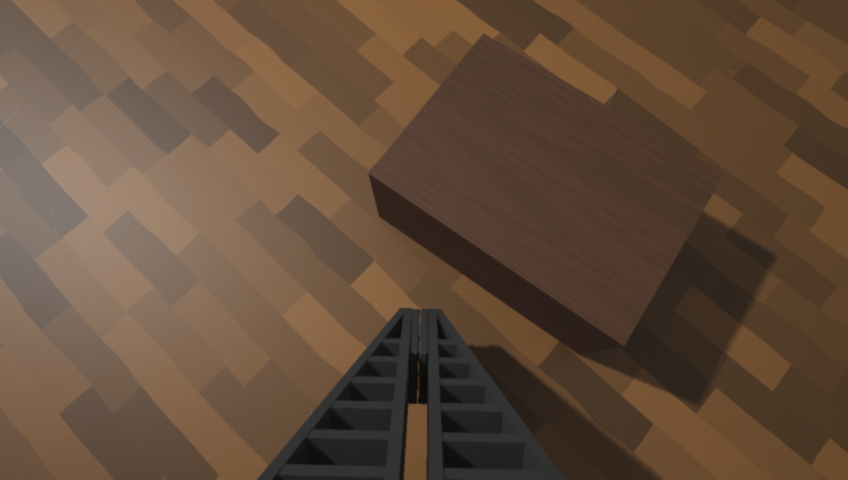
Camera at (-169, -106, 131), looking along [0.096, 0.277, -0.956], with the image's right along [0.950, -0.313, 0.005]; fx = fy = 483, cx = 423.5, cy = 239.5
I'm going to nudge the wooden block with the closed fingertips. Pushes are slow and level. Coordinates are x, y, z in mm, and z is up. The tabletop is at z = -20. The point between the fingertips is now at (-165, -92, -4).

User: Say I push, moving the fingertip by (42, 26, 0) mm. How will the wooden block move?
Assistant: It slides along with almost no turn.

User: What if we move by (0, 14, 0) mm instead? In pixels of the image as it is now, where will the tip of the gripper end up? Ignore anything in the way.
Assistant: (404, 285)

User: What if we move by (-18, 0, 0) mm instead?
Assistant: (358, 352)

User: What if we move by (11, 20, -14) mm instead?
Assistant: (434, 266)
